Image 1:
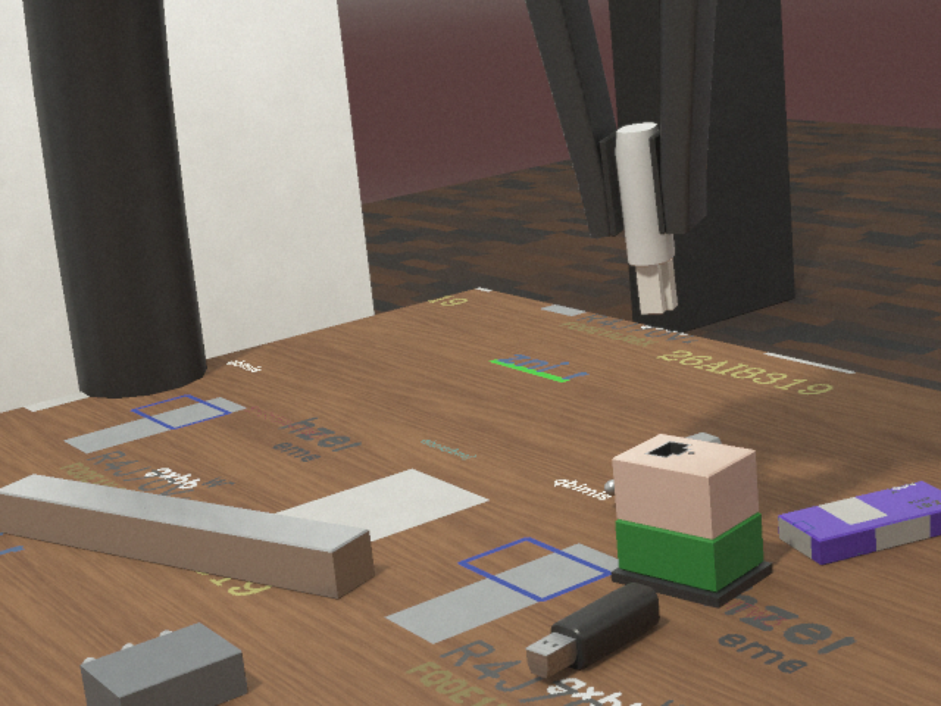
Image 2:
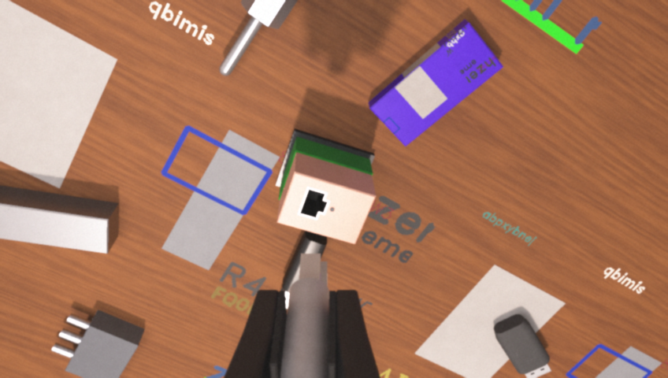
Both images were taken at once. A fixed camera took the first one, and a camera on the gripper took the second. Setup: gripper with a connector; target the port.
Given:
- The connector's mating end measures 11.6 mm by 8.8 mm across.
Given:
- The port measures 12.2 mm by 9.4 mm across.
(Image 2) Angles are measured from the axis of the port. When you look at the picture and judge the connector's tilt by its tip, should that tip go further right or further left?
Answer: The tip should go further left.
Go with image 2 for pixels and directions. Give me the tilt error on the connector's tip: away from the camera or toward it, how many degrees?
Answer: Toward the camera, 2.5°
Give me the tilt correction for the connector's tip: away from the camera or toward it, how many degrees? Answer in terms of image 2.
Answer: Away from the camera, 2.5°
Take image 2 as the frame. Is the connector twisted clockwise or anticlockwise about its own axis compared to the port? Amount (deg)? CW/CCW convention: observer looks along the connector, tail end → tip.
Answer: anticlockwise, 19.3°
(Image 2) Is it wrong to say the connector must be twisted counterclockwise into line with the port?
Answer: Yes
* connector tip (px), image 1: (657, 308)
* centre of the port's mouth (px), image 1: (668, 449)
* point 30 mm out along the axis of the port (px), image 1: (661, 354)
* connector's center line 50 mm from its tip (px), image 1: (638, 142)
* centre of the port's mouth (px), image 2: (312, 203)
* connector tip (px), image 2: (311, 266)
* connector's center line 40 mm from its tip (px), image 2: (306, 356)
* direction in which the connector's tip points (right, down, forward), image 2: [0.00, -0.50, 0.87]
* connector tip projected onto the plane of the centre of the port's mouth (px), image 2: (312, 203)
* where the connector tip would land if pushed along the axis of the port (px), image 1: (667, 449)
